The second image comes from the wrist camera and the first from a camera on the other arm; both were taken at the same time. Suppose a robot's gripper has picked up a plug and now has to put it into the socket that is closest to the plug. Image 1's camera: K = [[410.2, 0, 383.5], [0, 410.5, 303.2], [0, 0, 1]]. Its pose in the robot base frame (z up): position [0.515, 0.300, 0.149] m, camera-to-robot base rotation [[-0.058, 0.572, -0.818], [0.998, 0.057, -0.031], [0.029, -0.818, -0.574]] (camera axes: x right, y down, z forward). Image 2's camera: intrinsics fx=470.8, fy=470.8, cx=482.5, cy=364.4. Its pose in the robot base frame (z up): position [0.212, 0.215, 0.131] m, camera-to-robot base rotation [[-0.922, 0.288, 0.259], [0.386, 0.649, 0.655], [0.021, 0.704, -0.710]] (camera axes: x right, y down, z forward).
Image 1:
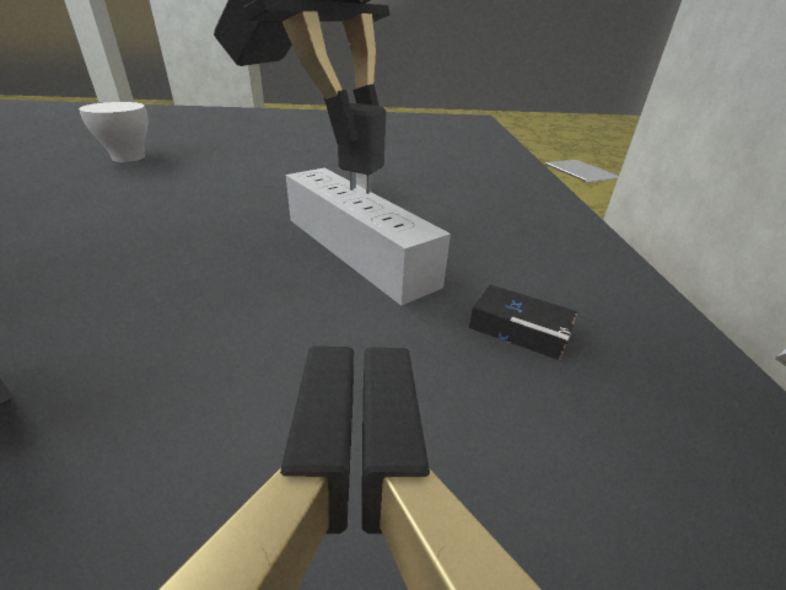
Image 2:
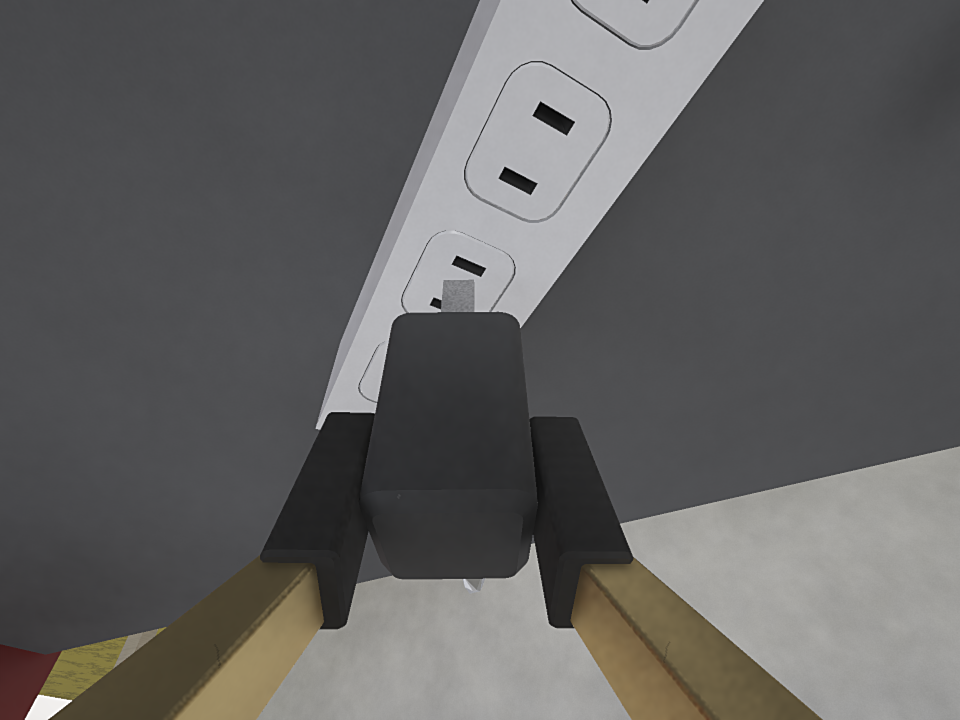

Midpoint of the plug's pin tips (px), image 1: [361, 191]
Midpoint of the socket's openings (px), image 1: [362, 205]
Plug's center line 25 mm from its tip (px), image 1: [361, 154]
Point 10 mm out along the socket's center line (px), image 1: [362, 191]
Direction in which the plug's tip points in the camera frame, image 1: [-0.04, 0.81, 0.59]
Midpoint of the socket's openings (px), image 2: [456, 287]
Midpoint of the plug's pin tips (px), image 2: [460, 305]
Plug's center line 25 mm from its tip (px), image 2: [456, 393]
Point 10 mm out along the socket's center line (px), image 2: [456, 314]
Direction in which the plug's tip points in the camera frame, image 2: [-0.01, -0.72, 0.70]
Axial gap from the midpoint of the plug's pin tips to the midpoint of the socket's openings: 0.9 cm
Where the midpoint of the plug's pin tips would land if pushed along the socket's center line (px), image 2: [460, 280]
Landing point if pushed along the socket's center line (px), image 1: [361, 204]
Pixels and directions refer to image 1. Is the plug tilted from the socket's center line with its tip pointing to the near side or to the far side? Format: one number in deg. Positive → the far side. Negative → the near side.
+1
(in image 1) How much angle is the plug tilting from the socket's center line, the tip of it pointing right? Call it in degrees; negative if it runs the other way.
-1
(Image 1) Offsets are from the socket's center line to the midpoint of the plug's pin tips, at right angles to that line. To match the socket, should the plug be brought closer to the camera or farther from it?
Closer
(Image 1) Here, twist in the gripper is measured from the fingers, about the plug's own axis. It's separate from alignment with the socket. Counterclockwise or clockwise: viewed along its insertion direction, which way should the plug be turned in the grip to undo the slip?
It should be turned clockwise in the grip.
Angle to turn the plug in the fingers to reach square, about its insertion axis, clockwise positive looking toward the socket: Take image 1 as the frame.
+4°
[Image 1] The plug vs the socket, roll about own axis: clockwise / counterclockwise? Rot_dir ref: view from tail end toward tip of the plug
Counterclockwise
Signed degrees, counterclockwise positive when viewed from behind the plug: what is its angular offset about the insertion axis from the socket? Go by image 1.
+27
